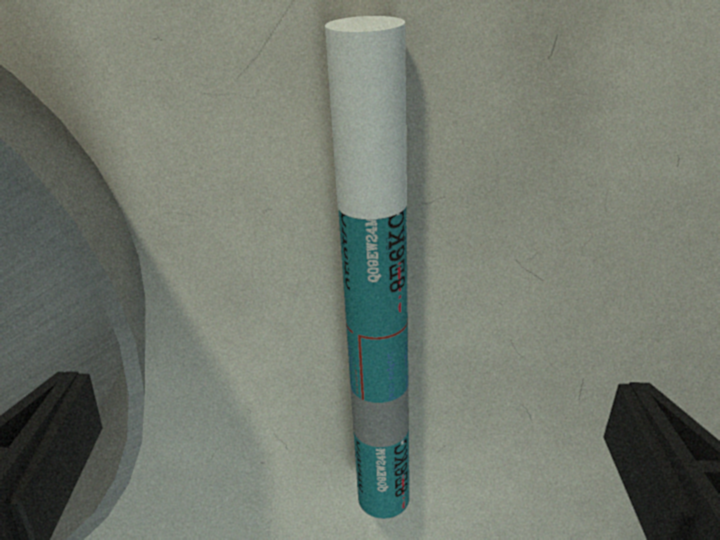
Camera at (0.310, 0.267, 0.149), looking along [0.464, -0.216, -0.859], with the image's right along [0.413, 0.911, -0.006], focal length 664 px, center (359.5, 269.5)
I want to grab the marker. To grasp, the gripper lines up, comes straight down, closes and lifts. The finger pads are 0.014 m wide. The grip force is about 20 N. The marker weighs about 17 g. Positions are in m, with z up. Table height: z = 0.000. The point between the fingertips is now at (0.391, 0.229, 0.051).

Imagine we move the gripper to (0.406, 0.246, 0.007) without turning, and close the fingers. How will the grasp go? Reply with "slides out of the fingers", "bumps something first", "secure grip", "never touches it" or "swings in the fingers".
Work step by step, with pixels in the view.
Open fingertips: (247, 306) and (636, 314)
Their height above the table: 0.007 m
Way in: clear.
The fingers overlap it by 0.009 m from their tips.
Width at the pads: 0.015 m
Once gripped, the pads press on it head-on.
Weight: about 17 g
Center of mass: (376, 309), 0.001 m horizontally from the middle of where it's gripped
The pads can hold that.
Answer: secure grip

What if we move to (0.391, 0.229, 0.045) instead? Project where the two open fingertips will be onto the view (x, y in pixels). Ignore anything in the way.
(107, 379) and (600, 389)

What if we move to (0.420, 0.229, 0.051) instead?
(179, 495) and (642, 503)

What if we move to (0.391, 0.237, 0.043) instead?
(144, 362) and (638, 371)

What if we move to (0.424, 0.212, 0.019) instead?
(161, 426) and (539, 433)
